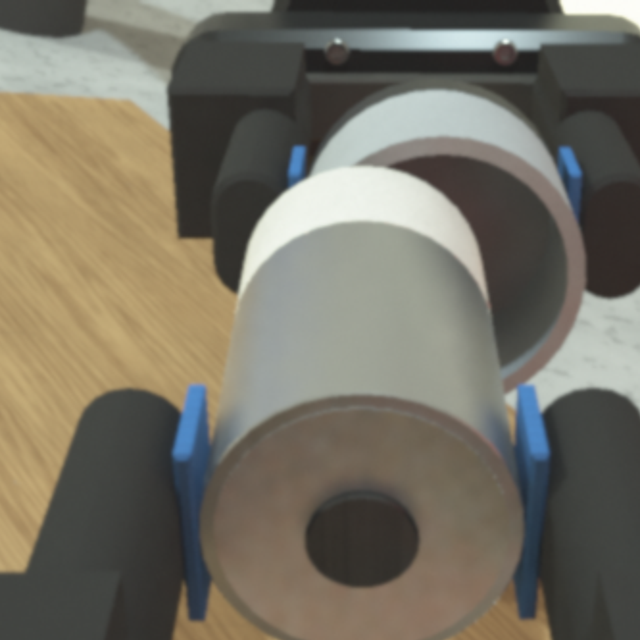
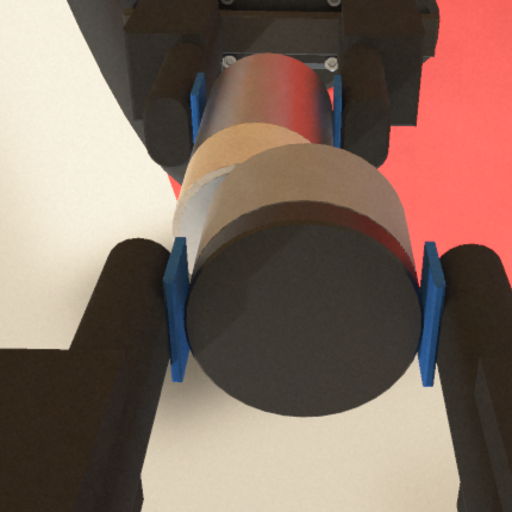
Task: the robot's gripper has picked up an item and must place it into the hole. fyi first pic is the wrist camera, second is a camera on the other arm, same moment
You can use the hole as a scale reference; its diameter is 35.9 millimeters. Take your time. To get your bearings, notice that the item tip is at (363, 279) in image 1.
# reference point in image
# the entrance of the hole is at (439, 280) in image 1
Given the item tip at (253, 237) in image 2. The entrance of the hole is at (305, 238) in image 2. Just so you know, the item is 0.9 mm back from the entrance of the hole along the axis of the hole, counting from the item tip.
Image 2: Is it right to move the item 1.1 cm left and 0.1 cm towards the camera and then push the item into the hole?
Not yet. That move goes the wrong way. Tilt the item's rear end 3° away from the camera, pivoting on its tip. Shift the item 1.1 cm right and 0.1 cm towards the camera. Then guide it straight in.
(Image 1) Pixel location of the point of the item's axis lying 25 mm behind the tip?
(362, 365)
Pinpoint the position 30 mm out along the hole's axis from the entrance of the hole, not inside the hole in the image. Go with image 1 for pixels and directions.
(449, 374)
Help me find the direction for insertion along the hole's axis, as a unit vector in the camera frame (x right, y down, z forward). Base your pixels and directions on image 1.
[-0.01, -0.49, 0.87]
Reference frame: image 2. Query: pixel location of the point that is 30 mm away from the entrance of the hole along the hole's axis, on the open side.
(307, 175)
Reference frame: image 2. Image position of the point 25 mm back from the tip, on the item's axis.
(261, 178)
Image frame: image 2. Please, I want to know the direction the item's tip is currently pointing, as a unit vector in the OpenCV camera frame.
[-0.02, 0.58, -0.82]
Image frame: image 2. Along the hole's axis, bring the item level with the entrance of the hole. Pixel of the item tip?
(252, 239)
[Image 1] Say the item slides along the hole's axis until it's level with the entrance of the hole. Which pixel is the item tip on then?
(363, 277)
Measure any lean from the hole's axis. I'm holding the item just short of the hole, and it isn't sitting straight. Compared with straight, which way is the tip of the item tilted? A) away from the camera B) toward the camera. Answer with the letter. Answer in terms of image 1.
B
